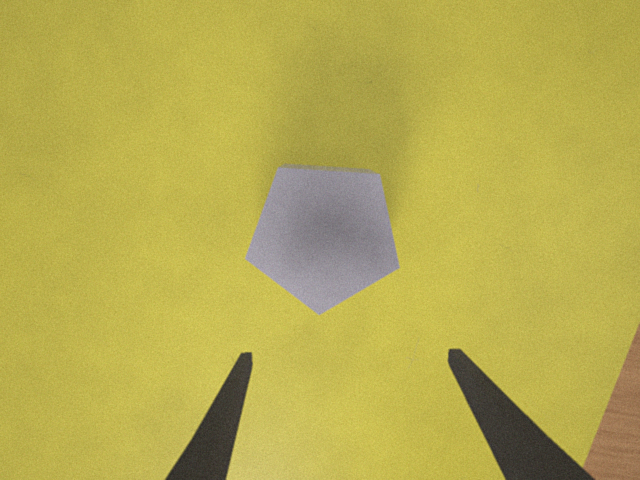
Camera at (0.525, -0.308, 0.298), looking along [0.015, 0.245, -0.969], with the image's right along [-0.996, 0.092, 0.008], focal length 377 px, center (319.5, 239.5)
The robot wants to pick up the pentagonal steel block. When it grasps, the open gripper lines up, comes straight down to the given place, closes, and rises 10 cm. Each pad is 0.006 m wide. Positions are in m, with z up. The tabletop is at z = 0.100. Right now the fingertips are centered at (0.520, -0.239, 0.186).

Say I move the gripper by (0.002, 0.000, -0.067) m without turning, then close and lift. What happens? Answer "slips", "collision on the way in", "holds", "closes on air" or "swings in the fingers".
slips

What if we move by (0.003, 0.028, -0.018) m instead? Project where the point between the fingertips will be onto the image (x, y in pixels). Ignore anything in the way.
(344, 395)

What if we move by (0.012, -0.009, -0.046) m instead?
(313, 285)
